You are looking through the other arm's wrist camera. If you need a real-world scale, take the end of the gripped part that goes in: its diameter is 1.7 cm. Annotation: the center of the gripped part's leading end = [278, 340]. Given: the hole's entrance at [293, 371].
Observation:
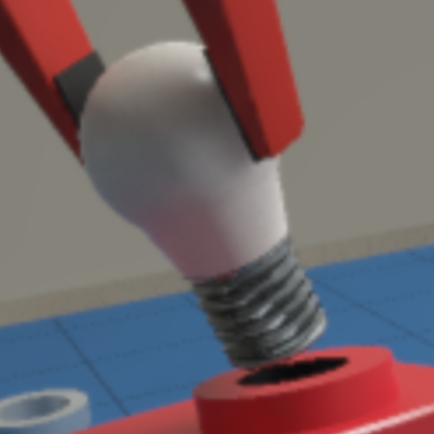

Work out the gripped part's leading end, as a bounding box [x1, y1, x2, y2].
[232, 313, 324, 370]

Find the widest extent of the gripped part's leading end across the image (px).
100 px

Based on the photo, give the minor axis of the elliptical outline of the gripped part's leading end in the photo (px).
42 px

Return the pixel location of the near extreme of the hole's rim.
[295, 381]

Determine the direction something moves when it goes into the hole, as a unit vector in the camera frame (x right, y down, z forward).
[0.16, 0.97, 0.16]

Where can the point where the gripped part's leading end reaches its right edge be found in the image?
[324, 321]

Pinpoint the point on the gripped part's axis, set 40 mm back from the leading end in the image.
[165, 108]

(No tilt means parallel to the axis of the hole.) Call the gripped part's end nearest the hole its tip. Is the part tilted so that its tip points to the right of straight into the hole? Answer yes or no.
yes

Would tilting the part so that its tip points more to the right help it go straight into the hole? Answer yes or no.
no

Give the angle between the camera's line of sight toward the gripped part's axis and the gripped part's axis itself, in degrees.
65.0 degrees

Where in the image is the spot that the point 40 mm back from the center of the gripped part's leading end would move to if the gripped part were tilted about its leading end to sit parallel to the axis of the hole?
[227, 82]

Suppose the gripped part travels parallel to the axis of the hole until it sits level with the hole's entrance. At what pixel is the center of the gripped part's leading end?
[284, 372]

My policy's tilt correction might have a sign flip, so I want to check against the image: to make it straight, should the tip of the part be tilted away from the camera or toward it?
The tip should be tilted toward the camera.

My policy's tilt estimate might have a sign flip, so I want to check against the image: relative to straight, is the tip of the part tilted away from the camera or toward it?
The tip is tilted away from the camera.
